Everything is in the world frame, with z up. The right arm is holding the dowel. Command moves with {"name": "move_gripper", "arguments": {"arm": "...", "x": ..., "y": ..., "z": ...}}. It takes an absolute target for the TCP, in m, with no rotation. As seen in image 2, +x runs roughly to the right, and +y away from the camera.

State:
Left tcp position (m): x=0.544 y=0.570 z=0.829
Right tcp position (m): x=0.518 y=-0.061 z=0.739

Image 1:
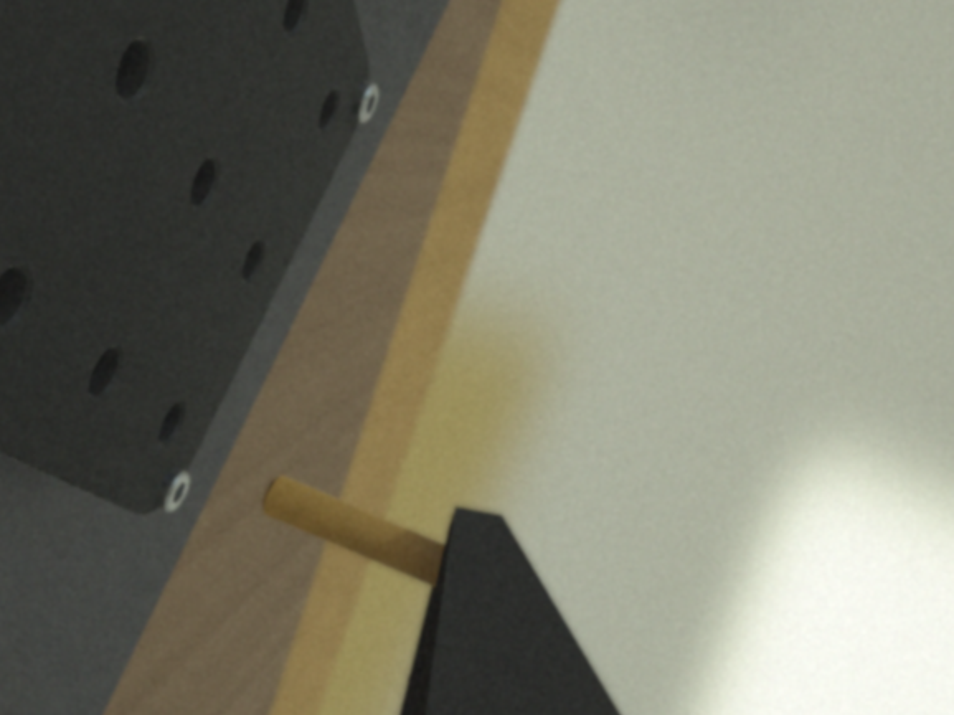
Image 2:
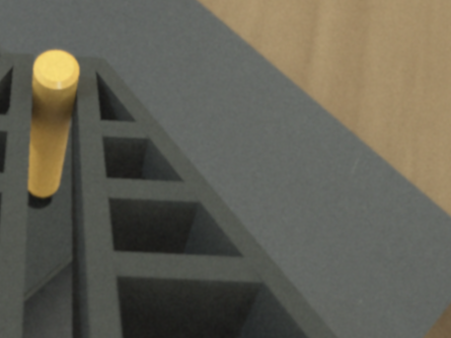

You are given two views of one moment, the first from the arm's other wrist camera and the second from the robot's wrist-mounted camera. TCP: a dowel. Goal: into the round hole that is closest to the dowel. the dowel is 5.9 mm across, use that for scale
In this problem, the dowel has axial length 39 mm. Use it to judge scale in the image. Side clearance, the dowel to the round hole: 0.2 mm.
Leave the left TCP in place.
{"name": "move_gripper", "arguments": {"arm": "left", "x": 0.544, "y": 0.570, "z": 0.829}}

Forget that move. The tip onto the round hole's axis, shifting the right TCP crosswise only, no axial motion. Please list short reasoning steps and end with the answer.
Now at x=0.518 y=-0.061 z=0.739
Move by x=-0.001 y=0.005 z=0.000
x: 0.518 - 0.001 = 0.517
y: -0.061 + 0.005 = -0.056
z: 0.739 + 0.000 = 0.739
So: {"name": "move_gripper", "arguments": {"arm": "right", "x": 0.517, "y": -0.056, "z": 0.739}}
